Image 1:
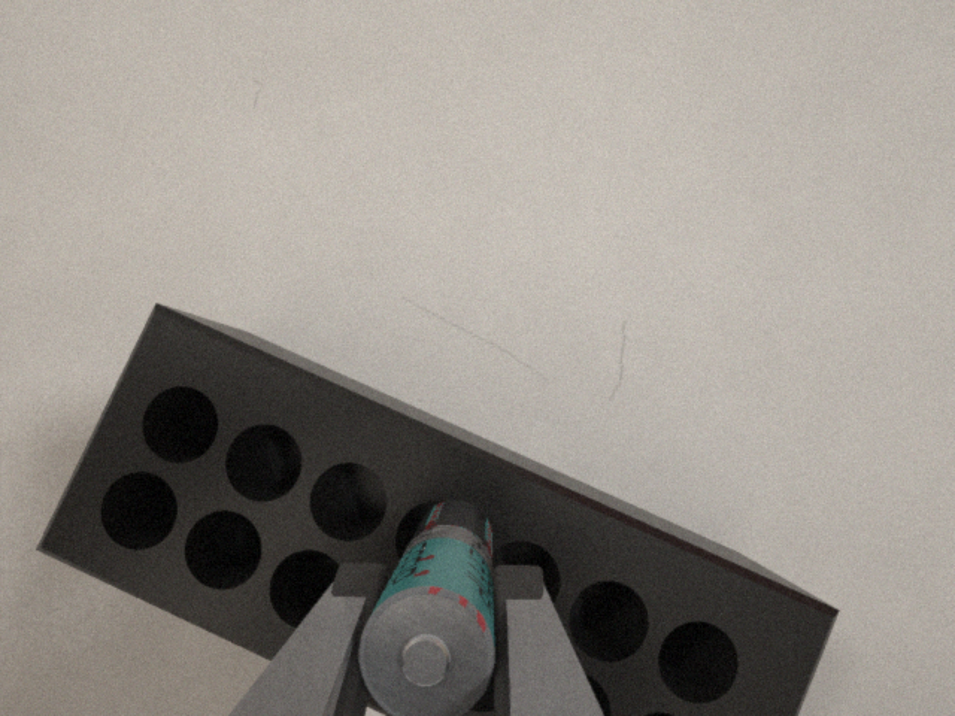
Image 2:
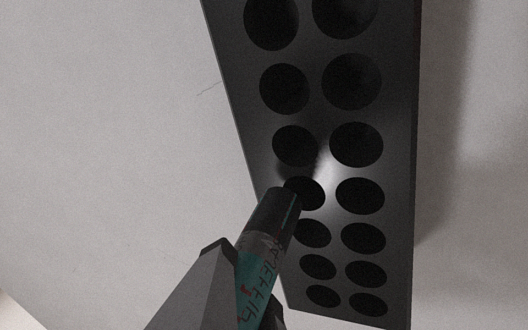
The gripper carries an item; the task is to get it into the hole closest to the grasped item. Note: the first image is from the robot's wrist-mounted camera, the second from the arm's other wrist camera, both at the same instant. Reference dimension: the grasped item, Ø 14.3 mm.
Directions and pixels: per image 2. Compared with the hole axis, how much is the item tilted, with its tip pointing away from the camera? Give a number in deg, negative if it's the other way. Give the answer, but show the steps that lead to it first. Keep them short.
If it were straight, the item would be seen about 44° from end-on
It's seen about 43° from end-on
Its rear end leans 44 - 43 = 1° closer to the camera, so its tip points farther from the camera
So: 1
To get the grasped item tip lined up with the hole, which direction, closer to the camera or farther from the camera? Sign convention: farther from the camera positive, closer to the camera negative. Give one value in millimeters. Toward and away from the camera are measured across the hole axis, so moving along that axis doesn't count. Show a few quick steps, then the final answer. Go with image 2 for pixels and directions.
Image 2: tip at (282, 202), hole at (303, 194)
Image 1: tip at (455, 537), hole at (434, 541)
Let g be the gap along the axis, d the offset away from image 2's camera, and s the offset to the right in image 2
s ≈ -5.6 mm
In image 2 it looks 5.6 mm out along the axis: 0.66 g + 0.76 d + 0.03 s = 5.6
In image 1 it looks 3.4 mm across the axis (right is positive): -0.86 d - 0.51 s = 3.4
Solving: g = 9.5 mm, d = -0.6 mm
So: 0.6
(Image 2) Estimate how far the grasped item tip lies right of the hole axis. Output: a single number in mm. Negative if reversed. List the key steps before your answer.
Tip at (282, 202), hole at (303, 194)
Gap along the axis ≈ 9.6 mm
Pushed straight in, it lands at (290, 186)
Its miss has a component of 15.4 px left
Scale that way ≈ 2.76 px/mm
Offset = 15.4 / 2.76 = 5.6 mm
So: -5.6
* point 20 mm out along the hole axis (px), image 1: (423, 567)
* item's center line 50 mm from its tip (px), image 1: (426, 656)
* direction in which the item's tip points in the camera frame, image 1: [0.02, 0.05, 1.00]
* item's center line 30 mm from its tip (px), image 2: (249, 273)
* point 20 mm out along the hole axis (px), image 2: (287, 232)
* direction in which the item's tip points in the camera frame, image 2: [0.34, -0.52, 0.78]
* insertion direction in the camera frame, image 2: [0.36, -0.53, 0.77]
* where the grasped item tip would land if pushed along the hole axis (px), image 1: (457, 527)
